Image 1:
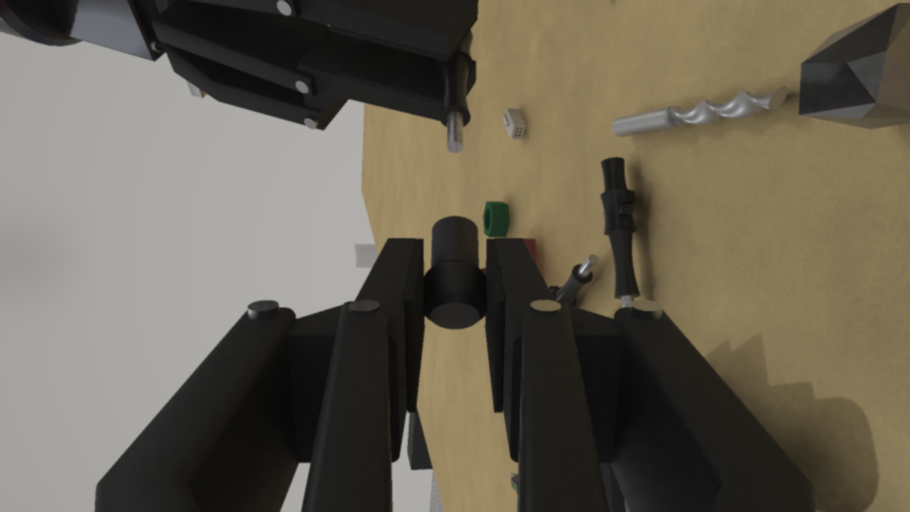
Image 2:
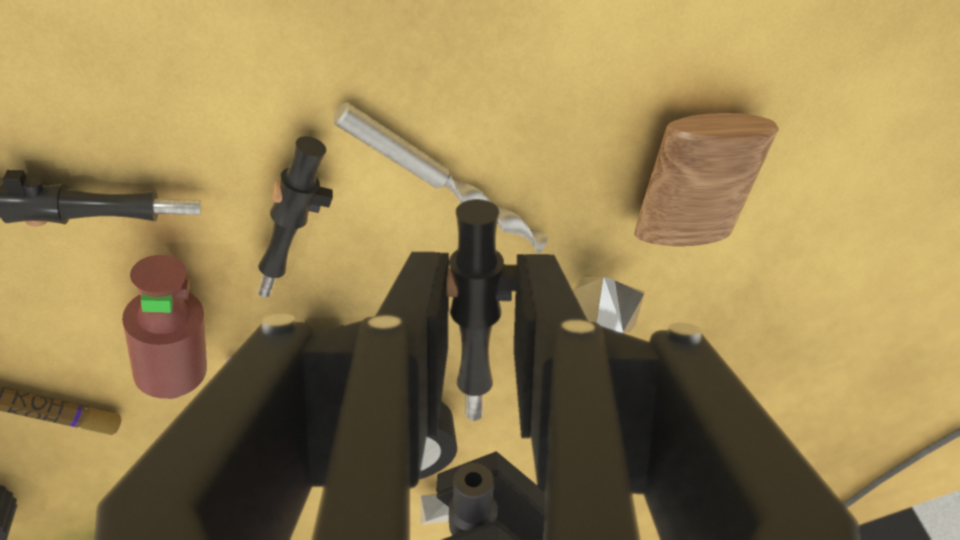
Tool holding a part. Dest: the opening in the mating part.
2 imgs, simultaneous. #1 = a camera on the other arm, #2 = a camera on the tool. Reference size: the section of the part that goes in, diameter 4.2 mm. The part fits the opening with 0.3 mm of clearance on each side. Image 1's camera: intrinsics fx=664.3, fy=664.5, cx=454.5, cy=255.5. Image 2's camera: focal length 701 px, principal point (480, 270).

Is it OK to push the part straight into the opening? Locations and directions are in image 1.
Yes. It's lined up and straight, so guide it straight in.
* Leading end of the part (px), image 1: (455, 147)
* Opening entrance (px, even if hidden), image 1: (454, 229)
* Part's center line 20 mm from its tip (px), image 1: (455, 97)
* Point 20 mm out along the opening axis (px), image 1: (454, 169)
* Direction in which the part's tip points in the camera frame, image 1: [0.00, 0.79, -0.61]
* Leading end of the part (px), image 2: (474, 414)
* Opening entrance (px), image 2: (473, 479)
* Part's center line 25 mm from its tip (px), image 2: (475, 342)
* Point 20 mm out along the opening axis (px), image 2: (474, 433)
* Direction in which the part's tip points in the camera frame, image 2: [-0.01, 0.76, 0.65]
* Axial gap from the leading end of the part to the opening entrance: 28 mm
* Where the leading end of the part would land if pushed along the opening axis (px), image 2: (473, 479)
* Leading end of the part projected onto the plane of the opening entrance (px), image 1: (455, 229)
